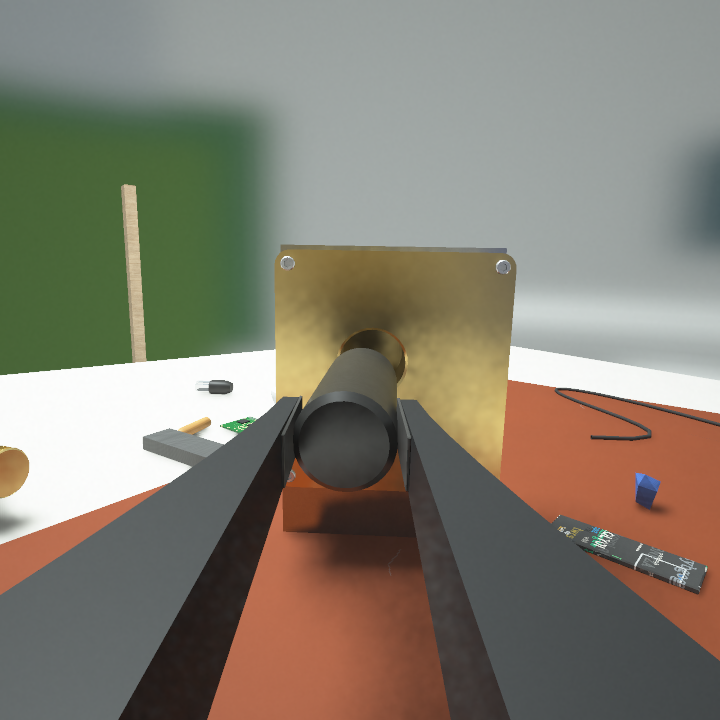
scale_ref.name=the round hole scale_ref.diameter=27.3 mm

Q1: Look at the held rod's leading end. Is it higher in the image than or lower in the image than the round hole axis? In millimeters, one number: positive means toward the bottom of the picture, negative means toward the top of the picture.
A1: 4.2
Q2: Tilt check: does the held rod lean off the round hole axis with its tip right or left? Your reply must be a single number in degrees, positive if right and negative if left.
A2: 2
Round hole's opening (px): (372, 363)
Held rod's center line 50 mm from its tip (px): (350, 421)
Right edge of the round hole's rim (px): (405, 363)
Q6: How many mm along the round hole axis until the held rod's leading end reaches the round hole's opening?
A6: Unclear from nearly end-on: roughly 0 to 20 mm. A look from the side would help.
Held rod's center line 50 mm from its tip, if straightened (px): (356, 422)
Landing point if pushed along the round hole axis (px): (363, 373)
